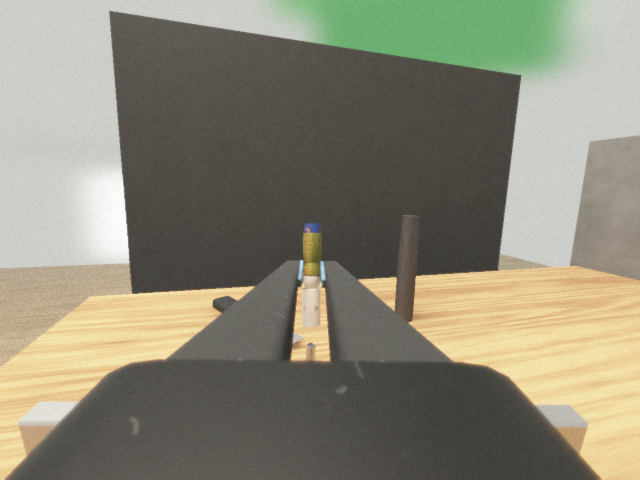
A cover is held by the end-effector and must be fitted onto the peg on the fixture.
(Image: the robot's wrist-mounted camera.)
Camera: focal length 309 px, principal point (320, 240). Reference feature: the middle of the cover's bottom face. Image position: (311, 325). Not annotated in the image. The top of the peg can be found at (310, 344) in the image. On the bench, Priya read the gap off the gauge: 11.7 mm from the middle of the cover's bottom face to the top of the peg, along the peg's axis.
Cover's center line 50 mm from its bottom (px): (312, 232)
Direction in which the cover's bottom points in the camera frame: [-0.01, 1.00, -0.03]
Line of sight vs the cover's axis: 76.2°
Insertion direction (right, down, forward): [-0.02, 0.99, 0.16]
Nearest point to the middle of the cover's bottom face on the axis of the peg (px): (311, 324)
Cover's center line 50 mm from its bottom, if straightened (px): (312, 233)
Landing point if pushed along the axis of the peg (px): (310, 345)
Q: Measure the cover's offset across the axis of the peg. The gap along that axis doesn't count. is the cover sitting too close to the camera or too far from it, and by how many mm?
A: too close to the camera, 1.7 mm
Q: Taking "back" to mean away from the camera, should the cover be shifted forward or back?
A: back
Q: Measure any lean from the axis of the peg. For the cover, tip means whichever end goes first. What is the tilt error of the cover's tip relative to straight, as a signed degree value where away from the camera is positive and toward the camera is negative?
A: -11.2°
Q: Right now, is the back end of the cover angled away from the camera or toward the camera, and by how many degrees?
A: Away from the camera, 11.2 degrees
